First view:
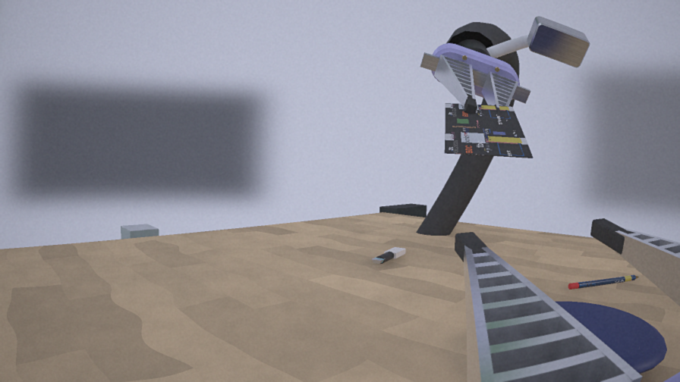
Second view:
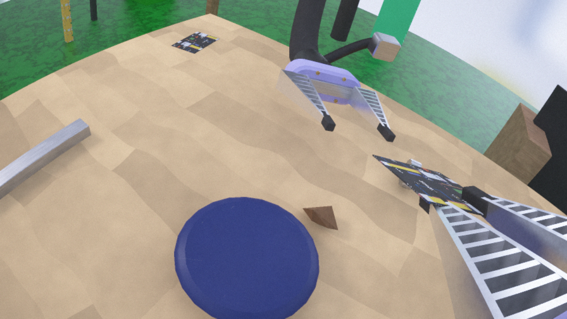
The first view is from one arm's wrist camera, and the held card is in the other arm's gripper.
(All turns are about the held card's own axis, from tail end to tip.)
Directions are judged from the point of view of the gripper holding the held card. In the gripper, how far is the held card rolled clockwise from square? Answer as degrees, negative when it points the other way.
17.4

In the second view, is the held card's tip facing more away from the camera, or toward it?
Away

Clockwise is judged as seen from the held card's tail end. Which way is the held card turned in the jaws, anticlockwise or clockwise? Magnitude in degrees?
17.4 deg clockwise

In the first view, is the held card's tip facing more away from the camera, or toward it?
Toward

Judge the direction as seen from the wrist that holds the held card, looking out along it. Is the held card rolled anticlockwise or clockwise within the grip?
Clockwise

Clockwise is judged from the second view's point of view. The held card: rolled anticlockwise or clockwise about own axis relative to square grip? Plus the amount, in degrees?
17.4 deg clockwise
